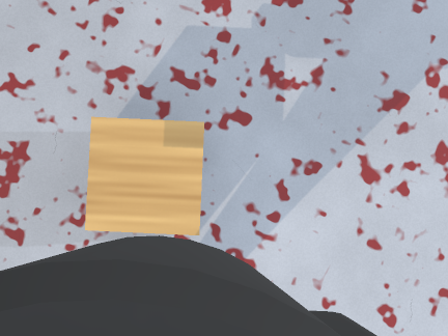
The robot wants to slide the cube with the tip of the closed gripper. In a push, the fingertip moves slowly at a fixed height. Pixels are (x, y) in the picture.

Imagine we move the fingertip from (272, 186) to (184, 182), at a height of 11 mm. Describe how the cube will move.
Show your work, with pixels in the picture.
In the picture, it goes mostly left.
The center of mass is at (148, 179).
The push's line passes through the center of mass.
Pushing left, through the center of mass, slides it with almost no turn.
Answer: It slides along with almost no turn.
